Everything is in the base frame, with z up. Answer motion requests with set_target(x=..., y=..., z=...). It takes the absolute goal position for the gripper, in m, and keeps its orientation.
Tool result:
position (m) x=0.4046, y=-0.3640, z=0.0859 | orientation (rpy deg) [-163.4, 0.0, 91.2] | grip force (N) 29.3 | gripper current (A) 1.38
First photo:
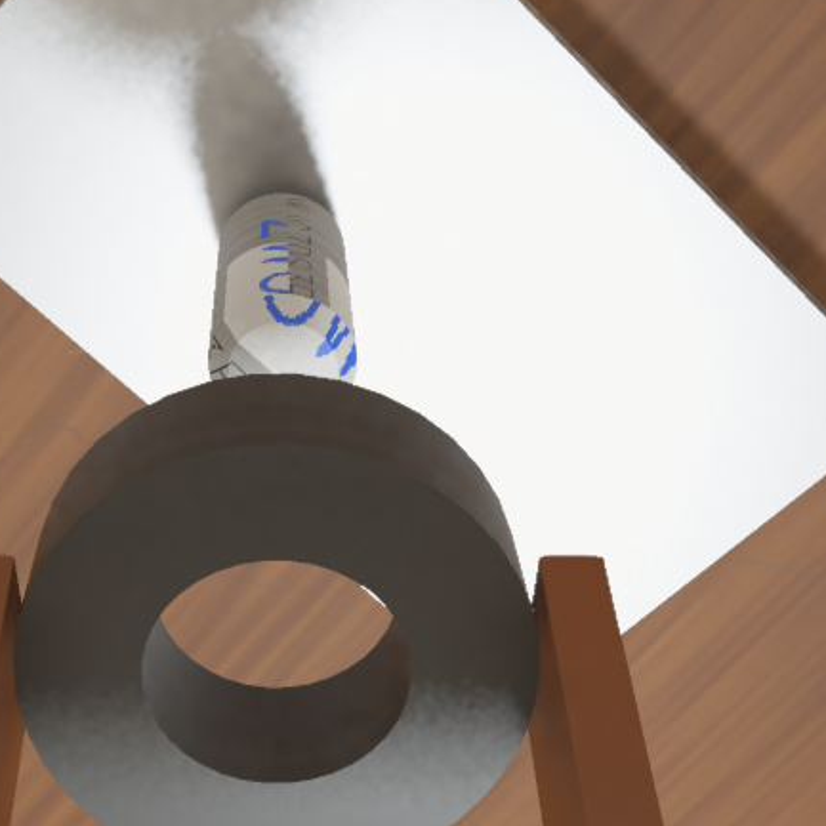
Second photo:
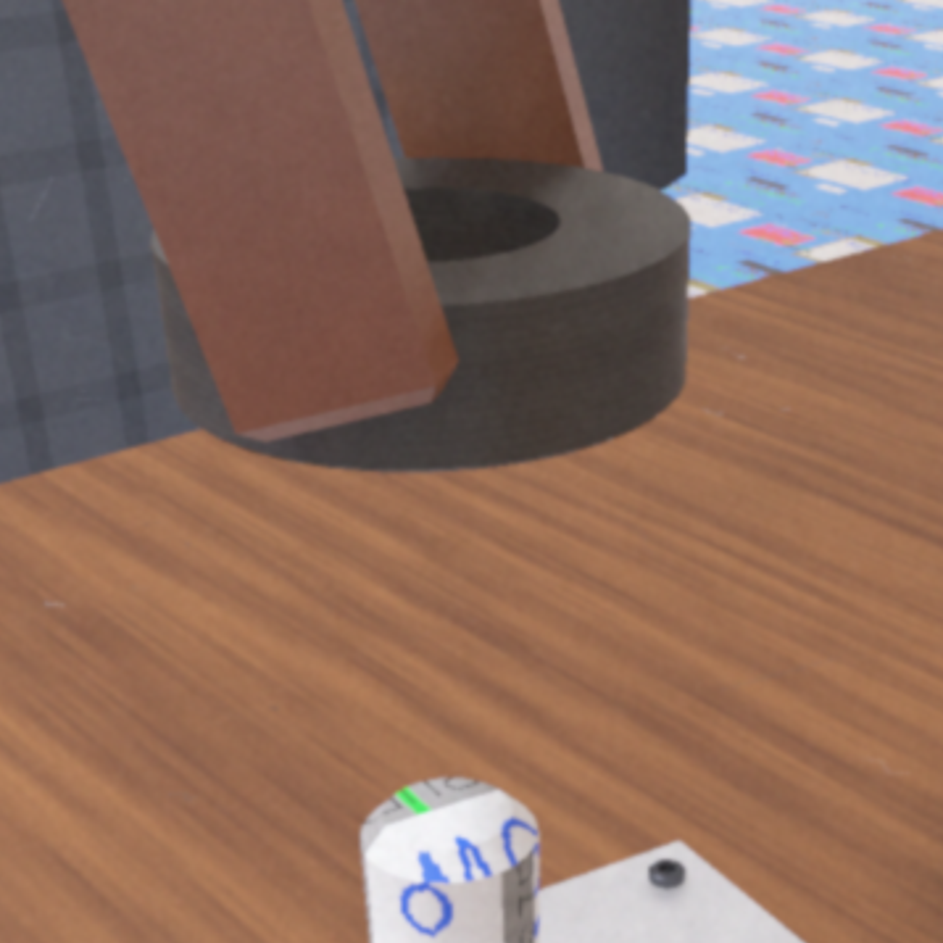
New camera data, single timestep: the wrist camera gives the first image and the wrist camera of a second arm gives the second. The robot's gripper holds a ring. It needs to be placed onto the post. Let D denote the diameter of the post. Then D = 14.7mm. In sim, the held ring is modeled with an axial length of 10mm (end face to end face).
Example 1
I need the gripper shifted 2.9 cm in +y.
set_target(x=0.4046, y=-0.3350, z=0.0859)

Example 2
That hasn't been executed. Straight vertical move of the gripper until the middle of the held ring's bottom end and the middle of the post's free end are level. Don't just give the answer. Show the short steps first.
Now at x=0.4046, y=-0.3640, z=0.0859
Move by x=0.0000, y=0.0000, z=-0.0353
x: 0.4046 + 0.0000 = 0.4046
y: -0.3640 + 0.0000 = -0.3640
z: 0.0859 - 0.0353 = 0.0506
So: set_target(x=0.4046, y=-0.3640, z=0.0506)
